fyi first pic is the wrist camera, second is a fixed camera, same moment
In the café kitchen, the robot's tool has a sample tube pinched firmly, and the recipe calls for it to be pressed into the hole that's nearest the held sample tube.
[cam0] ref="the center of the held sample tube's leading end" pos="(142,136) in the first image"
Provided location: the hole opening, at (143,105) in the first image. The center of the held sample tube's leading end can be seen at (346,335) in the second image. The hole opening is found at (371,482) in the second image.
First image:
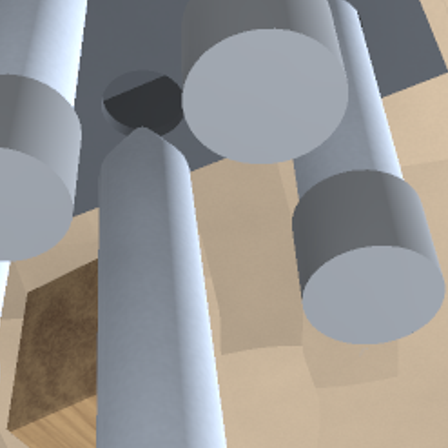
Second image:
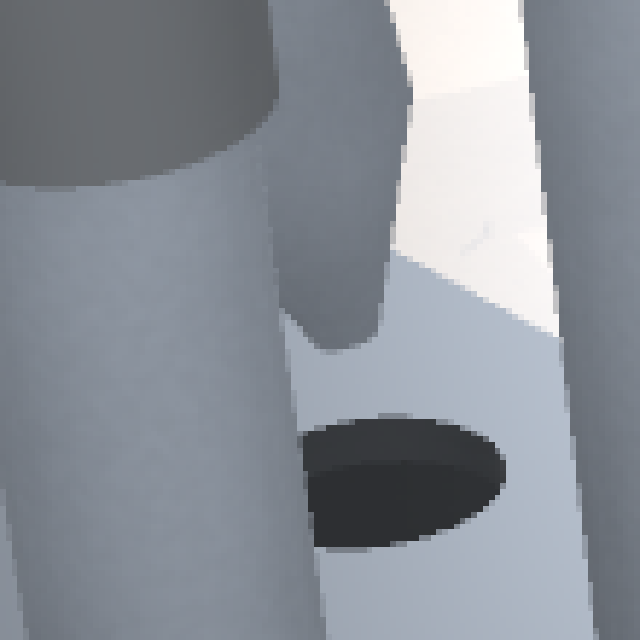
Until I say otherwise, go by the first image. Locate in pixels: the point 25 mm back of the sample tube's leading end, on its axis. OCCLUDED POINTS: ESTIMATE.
(147,228)
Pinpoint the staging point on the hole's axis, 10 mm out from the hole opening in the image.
(142,143)
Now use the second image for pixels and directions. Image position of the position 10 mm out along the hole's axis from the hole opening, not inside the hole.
(347,306)
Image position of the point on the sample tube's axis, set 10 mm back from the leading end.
(292,156)
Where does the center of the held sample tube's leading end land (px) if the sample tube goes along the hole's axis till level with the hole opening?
(366,483)
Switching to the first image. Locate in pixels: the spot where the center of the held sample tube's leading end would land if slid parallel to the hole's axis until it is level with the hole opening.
(143,104)
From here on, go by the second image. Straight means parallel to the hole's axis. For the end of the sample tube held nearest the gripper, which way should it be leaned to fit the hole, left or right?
right
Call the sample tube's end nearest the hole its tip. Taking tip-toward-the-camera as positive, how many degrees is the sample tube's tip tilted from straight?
2 degrees
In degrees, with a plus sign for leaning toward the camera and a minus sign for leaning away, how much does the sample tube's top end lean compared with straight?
-2°
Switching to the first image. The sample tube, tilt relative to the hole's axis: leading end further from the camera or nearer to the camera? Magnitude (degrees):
8° further
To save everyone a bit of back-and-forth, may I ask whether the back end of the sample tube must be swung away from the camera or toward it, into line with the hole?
Away
